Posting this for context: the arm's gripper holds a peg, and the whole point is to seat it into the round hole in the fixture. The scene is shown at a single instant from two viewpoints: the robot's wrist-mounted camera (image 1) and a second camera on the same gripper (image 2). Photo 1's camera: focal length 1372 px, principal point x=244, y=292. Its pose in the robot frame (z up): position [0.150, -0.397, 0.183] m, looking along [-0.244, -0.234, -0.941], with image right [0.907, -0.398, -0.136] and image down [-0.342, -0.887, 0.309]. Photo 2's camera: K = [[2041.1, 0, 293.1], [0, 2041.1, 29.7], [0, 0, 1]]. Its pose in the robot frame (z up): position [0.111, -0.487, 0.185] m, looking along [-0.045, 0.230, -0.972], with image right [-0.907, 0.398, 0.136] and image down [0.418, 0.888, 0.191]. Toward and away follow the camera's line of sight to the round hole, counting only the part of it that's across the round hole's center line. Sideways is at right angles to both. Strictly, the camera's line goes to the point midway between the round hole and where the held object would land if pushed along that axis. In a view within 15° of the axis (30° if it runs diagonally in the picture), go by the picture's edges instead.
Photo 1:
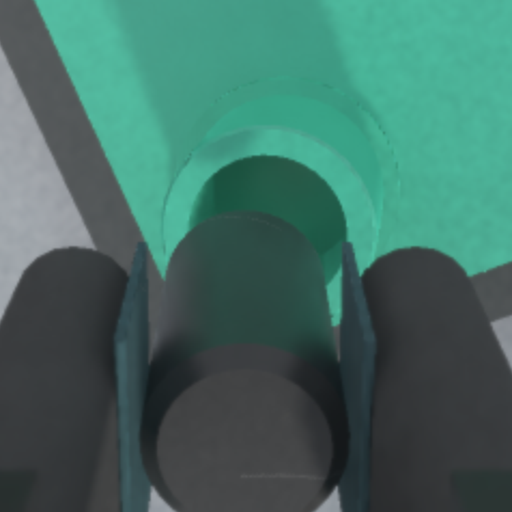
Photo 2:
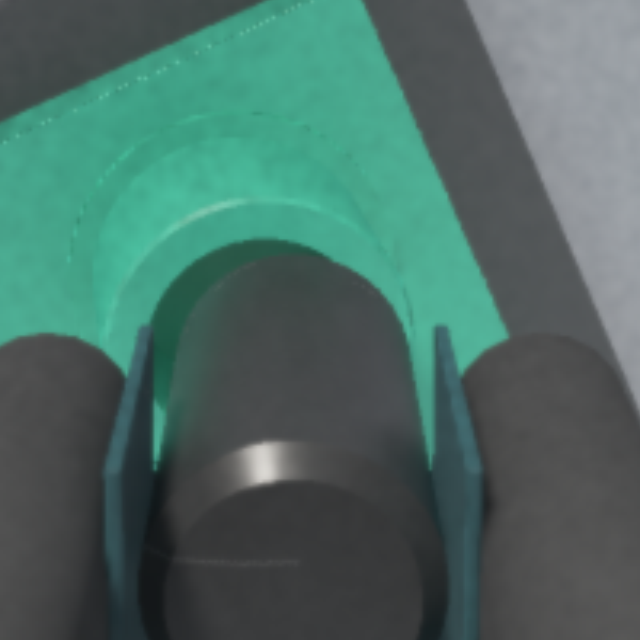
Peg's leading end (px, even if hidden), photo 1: x=244, y=282
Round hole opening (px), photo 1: x=267, y=233
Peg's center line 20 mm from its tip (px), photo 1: x=244, y=354
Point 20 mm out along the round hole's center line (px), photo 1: x=243, y=288
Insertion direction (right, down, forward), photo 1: [0.14, -0.31, 0.94]
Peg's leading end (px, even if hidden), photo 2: x=293, y=361
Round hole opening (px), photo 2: x=260, y=350
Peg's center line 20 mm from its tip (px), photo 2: x=293, y=463
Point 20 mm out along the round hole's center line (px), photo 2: x=295, y=449
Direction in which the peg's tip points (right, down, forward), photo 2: [0.00, -0.16, 0.99]
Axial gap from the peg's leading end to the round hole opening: 10 mm
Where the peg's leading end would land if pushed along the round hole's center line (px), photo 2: x=276, y=316
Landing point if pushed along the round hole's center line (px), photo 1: x=256, y=256

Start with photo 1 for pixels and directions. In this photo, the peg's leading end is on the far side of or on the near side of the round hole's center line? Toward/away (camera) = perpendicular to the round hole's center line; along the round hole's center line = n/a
Far side

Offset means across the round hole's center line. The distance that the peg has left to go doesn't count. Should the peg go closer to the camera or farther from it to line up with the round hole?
Closer

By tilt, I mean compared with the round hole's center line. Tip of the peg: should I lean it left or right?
Right.

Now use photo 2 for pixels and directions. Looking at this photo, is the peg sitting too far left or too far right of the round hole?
It's sitting too far right.

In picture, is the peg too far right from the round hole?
Yes
